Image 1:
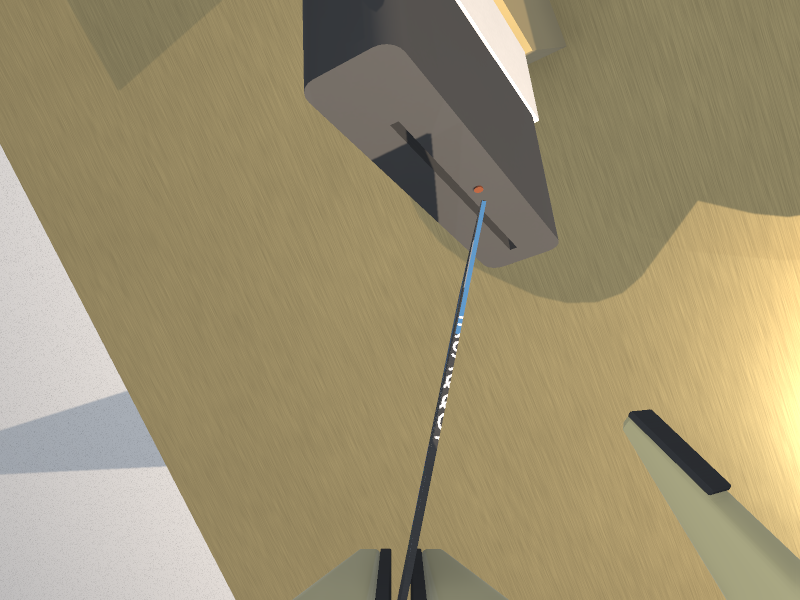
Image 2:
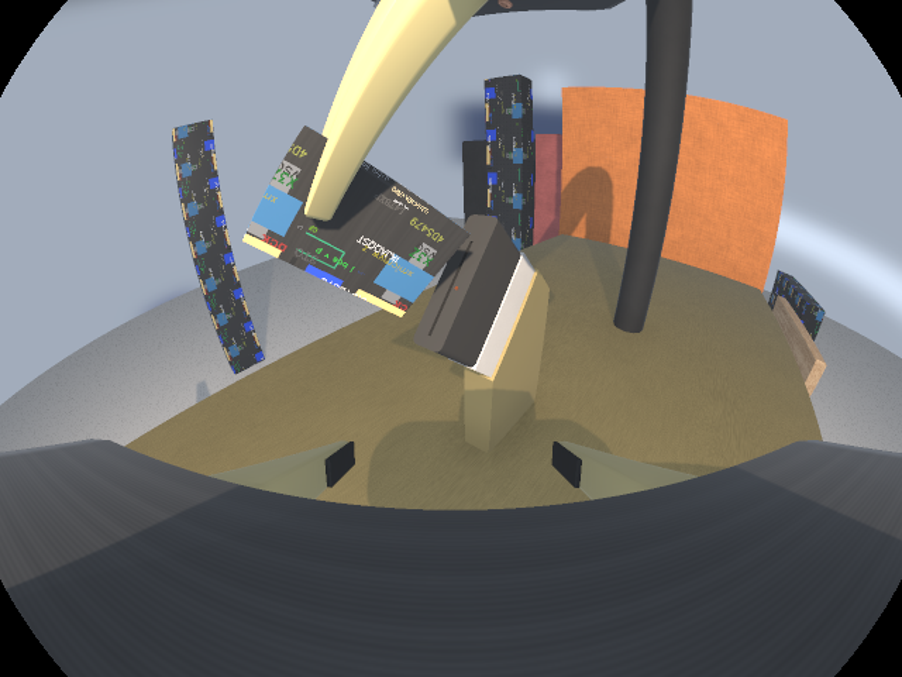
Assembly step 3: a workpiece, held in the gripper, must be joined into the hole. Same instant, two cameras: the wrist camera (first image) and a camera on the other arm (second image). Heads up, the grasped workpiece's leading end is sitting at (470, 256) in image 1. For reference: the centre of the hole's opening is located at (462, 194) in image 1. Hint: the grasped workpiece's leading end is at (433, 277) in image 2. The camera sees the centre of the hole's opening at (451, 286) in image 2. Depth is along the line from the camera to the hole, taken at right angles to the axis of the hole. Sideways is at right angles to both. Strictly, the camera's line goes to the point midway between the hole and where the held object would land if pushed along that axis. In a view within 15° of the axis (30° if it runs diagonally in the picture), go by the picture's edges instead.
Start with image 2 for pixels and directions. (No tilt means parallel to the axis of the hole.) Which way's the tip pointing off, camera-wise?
Toward the camera.
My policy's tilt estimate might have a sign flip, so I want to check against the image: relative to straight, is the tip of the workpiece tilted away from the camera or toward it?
The tip is tilted toward the camera.
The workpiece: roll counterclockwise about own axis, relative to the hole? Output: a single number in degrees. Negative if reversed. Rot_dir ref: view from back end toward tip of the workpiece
-31
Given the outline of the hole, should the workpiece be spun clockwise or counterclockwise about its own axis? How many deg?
31 degrees counterclockwise
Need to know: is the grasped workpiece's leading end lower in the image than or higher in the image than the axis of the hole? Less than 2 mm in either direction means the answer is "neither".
neither
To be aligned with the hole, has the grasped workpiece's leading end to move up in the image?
Yes
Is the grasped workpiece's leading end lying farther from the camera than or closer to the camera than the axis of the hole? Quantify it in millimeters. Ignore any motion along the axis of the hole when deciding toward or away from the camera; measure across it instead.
0.3 mm farther
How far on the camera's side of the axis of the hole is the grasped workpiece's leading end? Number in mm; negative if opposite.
-0.3
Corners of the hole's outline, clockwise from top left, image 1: (391, 126), (400, 122), (516, 246), (509, 249)
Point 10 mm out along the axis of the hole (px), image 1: (468, 234)
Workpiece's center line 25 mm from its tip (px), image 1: (446, 374)
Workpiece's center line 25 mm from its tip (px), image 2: (391, 252)
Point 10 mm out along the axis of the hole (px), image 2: (440, 278)
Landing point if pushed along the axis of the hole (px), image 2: (448, 288)
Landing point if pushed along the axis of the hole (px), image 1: (462, 199)
